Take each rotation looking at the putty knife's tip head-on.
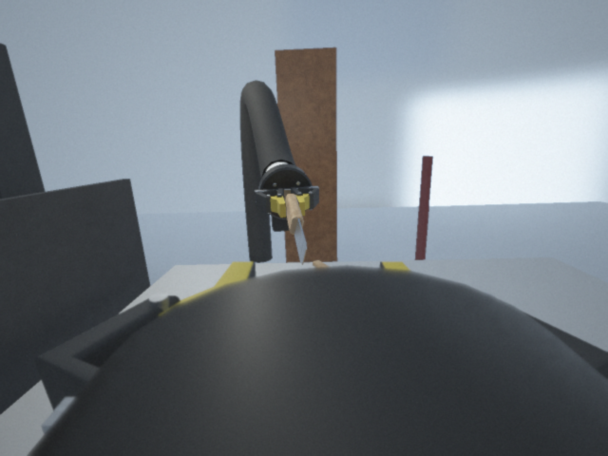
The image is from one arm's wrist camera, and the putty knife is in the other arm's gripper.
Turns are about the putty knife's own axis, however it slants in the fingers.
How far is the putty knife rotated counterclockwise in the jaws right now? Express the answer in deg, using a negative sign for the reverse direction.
-13
